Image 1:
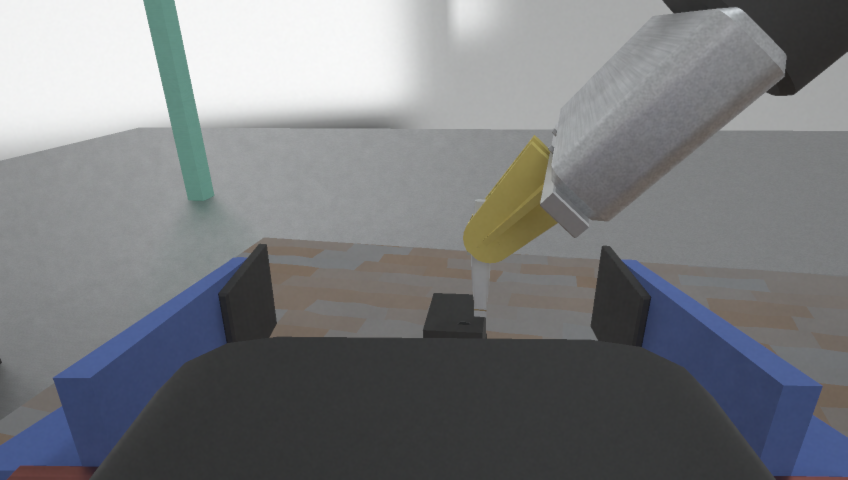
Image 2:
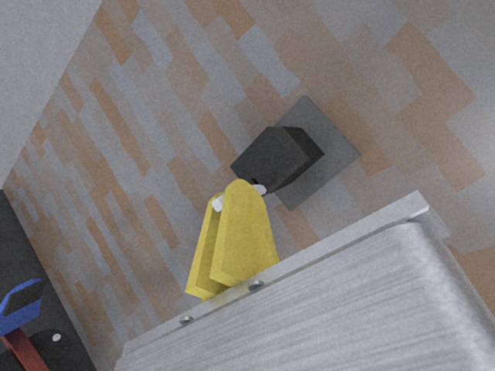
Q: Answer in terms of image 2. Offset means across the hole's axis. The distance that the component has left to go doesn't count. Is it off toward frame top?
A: No
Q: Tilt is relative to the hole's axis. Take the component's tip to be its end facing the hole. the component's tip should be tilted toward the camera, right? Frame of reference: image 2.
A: yes
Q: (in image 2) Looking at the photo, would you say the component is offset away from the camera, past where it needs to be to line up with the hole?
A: No
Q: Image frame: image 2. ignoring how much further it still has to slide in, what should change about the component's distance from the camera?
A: make it farther
